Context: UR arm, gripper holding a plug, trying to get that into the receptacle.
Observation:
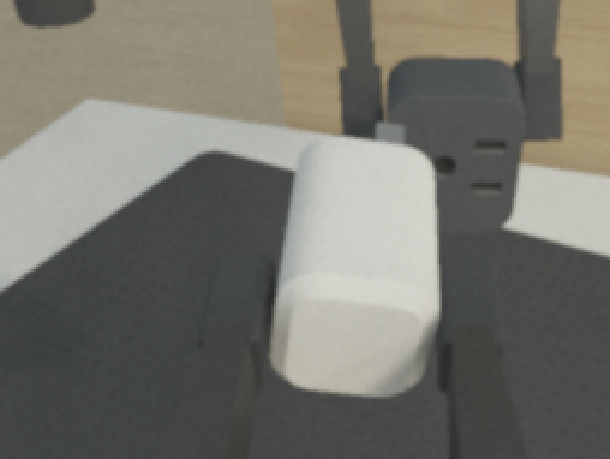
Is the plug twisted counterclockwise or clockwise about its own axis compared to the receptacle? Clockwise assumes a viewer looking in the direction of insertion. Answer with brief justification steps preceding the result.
Across its tip, its midline runs from [328, 140] to [399, 150]
Matched to the receptacle, that would run from [328, 144] to [399, 146]
So it's rolled about 9° clockwise
Answer: Clockwise

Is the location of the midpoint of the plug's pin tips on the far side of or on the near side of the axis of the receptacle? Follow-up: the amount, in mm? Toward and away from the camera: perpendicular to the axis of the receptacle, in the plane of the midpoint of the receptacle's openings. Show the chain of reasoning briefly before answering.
Tip at [364, 145], receptacle at [467, 167]
Gap along the axis ≈ 10.0 mm
Pushed straight in, it lands at [365, 120]
Its miss has a component of 48.7 px to the near side
Scale that way ≈ 3.38 px/mm
Offset = 48.7 / 3.38 = 14.4 mm
Answer: Near side, 14.4 mm
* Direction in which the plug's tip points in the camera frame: [0.01, -0.66, 0.75]
